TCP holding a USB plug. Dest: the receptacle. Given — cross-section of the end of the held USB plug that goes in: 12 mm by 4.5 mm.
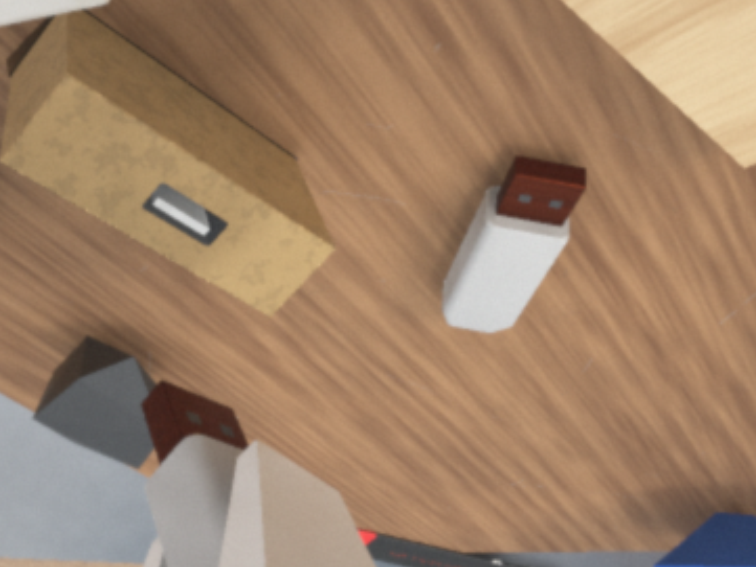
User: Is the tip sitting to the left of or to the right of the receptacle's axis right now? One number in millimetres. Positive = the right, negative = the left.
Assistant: -4.4
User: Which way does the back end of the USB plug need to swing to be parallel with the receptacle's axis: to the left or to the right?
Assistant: left
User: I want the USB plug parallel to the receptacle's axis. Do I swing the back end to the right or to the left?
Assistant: left
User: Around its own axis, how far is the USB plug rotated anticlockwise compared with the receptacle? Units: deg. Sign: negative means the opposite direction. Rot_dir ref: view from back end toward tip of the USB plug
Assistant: 0
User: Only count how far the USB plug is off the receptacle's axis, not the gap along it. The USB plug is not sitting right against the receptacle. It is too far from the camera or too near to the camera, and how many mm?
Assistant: Too far from the camera, by 9.7 mm.
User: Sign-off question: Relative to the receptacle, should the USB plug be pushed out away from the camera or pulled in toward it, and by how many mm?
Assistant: In toward the camera, 9.7 mm
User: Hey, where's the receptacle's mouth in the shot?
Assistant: [185, 215]
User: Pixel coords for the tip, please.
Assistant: [187, 405]
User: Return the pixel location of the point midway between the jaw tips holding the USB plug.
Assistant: [244, 512]
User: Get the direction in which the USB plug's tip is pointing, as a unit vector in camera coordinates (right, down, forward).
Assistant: [-0.33, -0.51, 0.79]
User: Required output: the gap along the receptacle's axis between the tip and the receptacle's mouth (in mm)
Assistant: 29.1
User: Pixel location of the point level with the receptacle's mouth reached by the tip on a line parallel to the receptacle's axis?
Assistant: [166, 274]
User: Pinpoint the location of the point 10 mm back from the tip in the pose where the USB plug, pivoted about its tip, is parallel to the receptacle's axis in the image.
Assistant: [196, 465]
